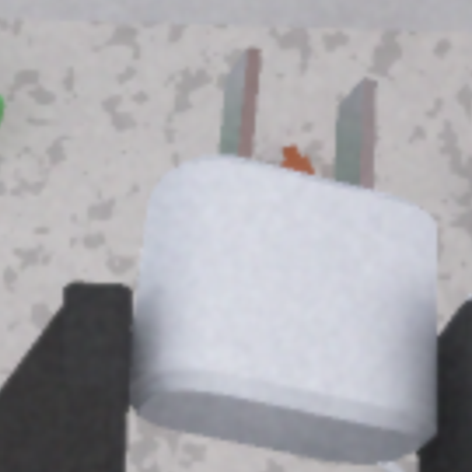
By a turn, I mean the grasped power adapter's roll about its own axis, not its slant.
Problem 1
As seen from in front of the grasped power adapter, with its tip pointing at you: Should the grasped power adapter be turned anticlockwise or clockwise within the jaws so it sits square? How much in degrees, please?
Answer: 15° clockwise
